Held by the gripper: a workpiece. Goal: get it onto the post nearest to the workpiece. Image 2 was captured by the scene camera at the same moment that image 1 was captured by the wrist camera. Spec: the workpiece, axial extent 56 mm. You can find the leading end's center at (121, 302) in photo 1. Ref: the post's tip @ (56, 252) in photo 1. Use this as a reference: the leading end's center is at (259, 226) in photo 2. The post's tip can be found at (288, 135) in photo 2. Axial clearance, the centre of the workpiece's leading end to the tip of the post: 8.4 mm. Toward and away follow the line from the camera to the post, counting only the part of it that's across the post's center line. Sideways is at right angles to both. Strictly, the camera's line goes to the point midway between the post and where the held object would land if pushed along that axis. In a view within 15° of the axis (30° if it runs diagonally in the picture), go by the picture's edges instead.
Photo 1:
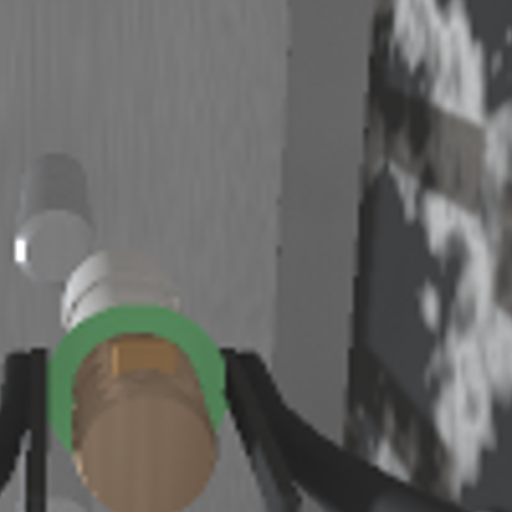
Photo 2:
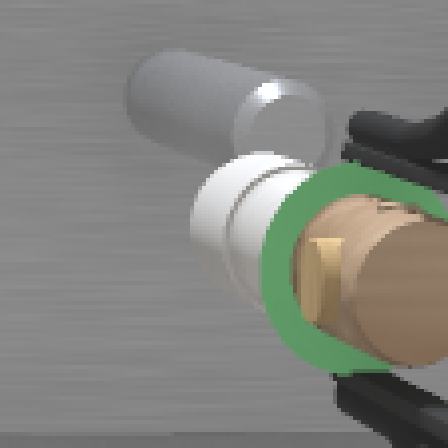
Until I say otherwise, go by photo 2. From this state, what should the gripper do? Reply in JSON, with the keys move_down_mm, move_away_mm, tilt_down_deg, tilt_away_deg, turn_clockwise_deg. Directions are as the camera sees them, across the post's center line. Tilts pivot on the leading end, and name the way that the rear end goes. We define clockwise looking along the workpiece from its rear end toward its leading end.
{"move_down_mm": -11.2, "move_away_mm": 2.1, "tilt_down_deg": 0, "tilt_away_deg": 0, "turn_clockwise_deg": 0}
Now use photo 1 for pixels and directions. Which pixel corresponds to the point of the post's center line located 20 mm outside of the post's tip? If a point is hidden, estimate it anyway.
(56, 288)
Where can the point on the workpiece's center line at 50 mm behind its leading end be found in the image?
(143, 435)
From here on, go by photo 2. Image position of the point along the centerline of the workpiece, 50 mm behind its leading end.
(401, 285)
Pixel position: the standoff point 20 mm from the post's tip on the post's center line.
(340, 153)
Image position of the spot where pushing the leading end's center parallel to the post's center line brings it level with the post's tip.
(239, 217)
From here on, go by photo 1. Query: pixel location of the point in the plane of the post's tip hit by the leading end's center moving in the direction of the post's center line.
(118, 287)
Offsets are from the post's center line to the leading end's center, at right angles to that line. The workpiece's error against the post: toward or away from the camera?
Away
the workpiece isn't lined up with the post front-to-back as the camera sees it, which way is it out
back, away from the camera
